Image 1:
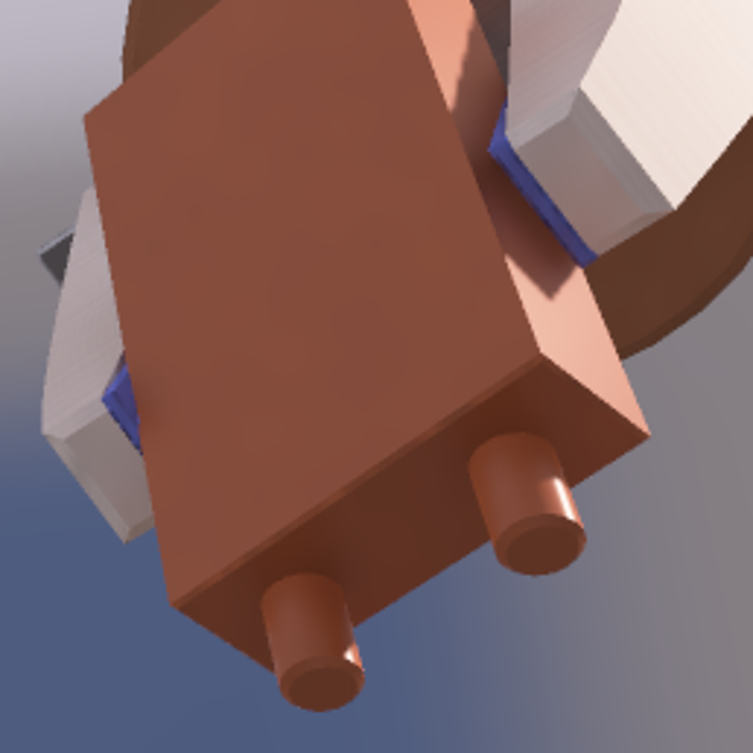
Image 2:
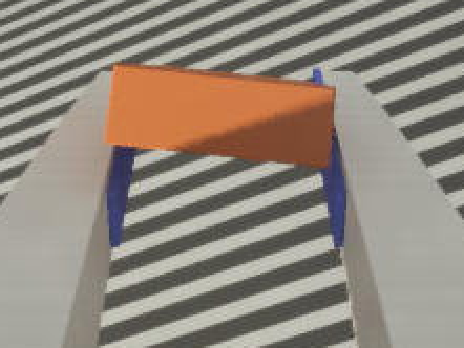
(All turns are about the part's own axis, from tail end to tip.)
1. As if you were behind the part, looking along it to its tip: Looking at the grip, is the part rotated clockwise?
Yes
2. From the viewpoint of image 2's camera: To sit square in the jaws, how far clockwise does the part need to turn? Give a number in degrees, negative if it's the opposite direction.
-6
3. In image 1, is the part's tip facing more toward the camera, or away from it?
Toward
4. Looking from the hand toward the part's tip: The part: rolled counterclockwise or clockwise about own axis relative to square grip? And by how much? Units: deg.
Clockwise, 6°
